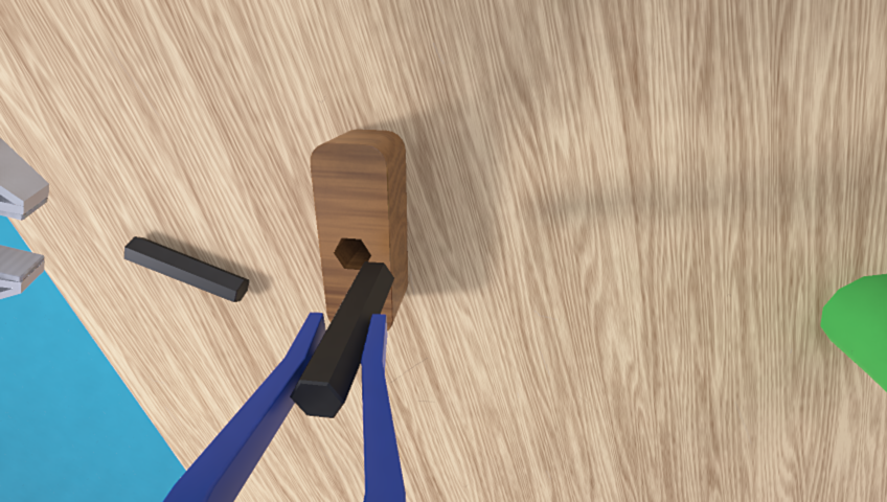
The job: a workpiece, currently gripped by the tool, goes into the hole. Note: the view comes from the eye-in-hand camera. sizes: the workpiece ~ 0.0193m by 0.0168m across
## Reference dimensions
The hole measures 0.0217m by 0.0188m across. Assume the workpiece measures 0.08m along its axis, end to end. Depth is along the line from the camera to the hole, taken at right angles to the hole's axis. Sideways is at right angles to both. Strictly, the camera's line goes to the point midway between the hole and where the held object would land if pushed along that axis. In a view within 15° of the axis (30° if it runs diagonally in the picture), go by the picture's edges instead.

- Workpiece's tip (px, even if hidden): (376, 275)
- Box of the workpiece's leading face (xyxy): [359, 262, 392, 289]
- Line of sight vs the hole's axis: 31.2 degrees
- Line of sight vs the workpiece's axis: 35.1 degrees
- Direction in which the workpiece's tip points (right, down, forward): [0.11, -0.47, 0.88]
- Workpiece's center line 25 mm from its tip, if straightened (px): (361, 301)
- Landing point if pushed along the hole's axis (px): (386, 258)

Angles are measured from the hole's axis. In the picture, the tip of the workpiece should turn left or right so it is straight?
right

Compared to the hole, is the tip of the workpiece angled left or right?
Left.

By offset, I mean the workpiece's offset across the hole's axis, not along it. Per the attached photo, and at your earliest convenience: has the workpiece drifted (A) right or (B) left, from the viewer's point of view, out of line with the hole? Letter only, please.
A

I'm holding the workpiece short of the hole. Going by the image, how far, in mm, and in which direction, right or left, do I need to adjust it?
16.3 mm, left

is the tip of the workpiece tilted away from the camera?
no

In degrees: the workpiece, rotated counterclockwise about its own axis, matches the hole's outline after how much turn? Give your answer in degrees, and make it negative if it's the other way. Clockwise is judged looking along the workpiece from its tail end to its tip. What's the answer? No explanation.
0.4
